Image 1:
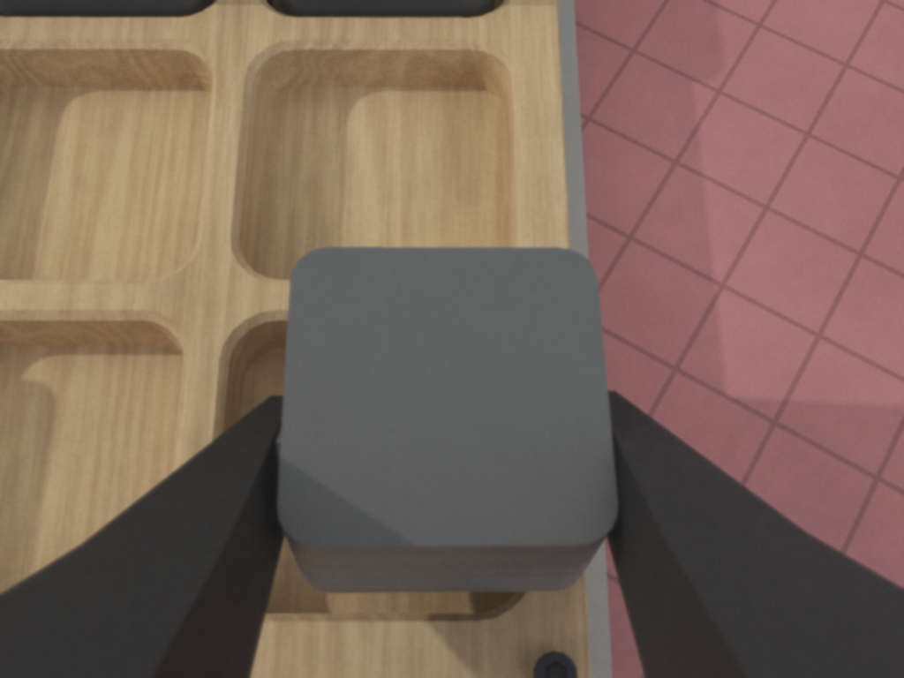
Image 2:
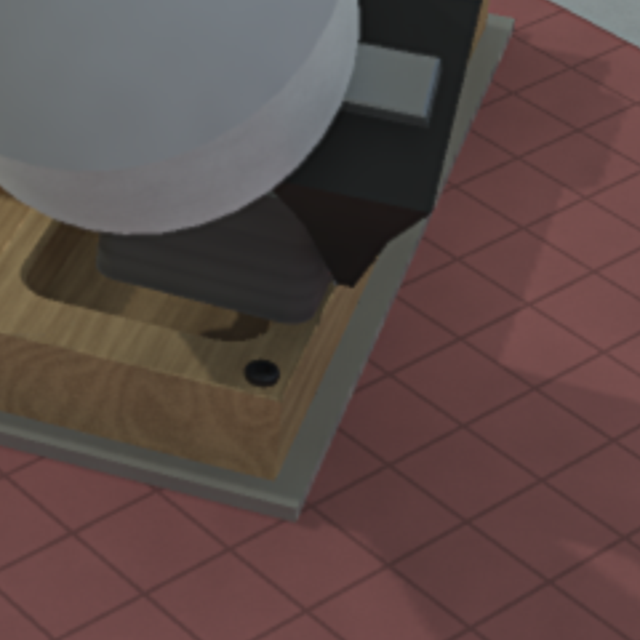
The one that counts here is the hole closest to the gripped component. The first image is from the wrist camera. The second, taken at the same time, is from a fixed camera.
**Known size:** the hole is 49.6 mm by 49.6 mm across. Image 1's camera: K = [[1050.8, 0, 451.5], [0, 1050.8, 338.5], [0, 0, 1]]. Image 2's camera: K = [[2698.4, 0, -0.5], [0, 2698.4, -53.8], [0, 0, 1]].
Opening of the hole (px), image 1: [371, 456]
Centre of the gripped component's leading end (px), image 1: [441, 452]
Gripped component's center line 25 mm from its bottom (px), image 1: [446, 391]
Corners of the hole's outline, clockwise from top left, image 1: [231, 317], [519, 317], [527, 612], [205, 612]
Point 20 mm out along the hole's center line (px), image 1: [362, 418]
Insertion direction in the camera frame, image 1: [0.00, 0.38, 0.92]
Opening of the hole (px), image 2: [172, 249]
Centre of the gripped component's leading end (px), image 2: [227, 246]
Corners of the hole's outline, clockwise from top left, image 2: [97, 162], [323, 212], [256, 345], [14, 286]
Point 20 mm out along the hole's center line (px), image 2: [177, 165]
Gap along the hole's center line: 4.0 mm
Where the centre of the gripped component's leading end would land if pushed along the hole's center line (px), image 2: [226, 263]
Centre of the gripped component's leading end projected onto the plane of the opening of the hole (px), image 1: [441, 459]
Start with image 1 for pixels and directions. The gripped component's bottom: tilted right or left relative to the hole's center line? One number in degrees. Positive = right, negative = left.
-2.3
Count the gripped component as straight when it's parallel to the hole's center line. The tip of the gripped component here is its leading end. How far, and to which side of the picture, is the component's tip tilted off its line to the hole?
2.3° to the left
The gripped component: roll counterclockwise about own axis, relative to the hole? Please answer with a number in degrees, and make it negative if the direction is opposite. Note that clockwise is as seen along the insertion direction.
0.9
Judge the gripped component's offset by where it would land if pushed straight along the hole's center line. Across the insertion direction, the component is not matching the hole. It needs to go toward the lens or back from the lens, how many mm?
Back from the lens, 2.2 mm.
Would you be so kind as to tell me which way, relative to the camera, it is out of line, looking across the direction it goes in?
Toward the camera
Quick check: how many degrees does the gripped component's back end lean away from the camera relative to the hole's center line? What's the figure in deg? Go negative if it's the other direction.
3.0
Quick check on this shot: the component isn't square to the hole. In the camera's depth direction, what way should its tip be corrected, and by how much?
Away from the camera, 3.0°
